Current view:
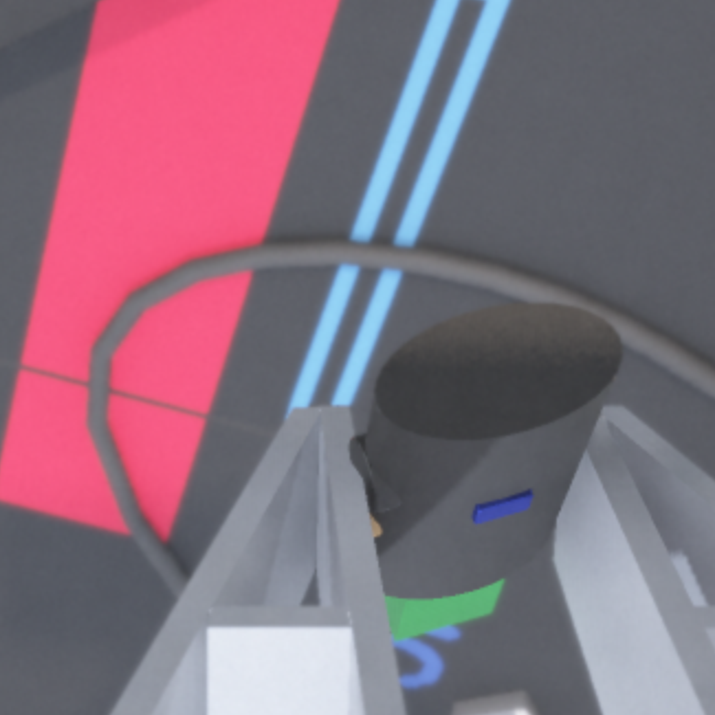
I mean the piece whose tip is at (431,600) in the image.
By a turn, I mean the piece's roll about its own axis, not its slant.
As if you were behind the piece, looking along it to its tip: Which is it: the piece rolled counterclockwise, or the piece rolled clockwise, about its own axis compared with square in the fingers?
Counterclockwise
